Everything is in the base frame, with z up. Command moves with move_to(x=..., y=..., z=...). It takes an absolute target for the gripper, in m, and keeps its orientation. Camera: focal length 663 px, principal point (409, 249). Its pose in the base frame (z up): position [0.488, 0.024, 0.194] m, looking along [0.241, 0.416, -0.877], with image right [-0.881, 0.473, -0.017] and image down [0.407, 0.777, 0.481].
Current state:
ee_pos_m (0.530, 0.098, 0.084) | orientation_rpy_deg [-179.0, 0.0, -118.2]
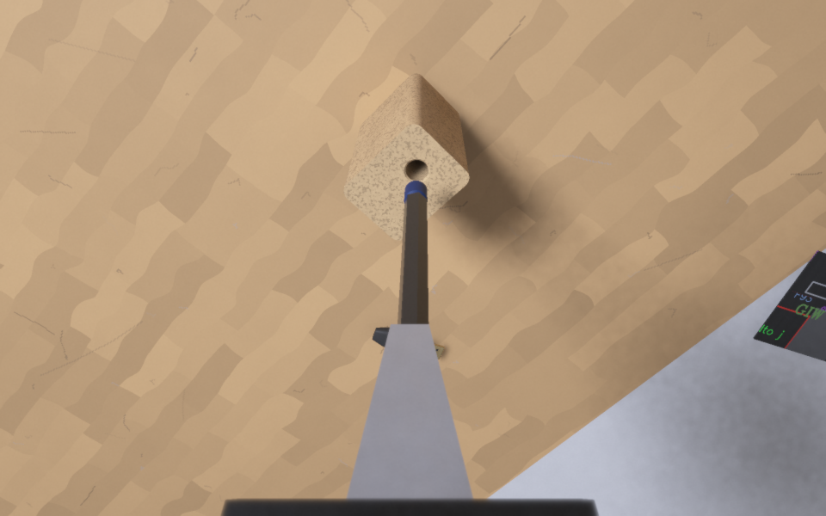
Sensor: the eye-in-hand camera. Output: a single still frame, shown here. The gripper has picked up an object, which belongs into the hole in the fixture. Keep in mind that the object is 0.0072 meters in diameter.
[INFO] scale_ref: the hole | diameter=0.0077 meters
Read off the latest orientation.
[-179.0, 0.0, -118.2]
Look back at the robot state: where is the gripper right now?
(0.530, 0.098, 0.084)
